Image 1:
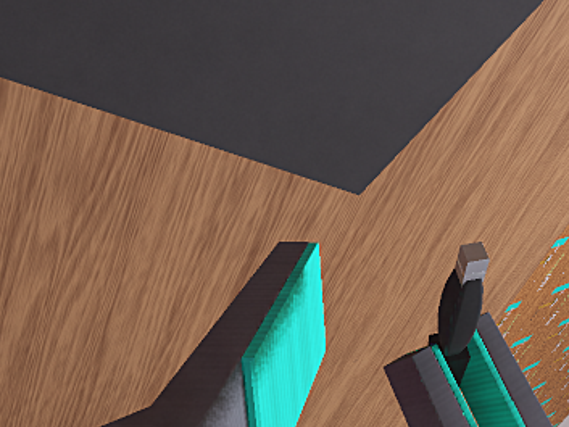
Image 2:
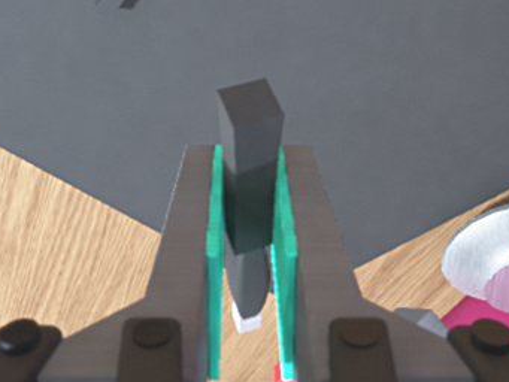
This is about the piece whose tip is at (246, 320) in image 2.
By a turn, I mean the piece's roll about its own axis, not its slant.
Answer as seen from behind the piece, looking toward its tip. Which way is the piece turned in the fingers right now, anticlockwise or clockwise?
Anticlockwise
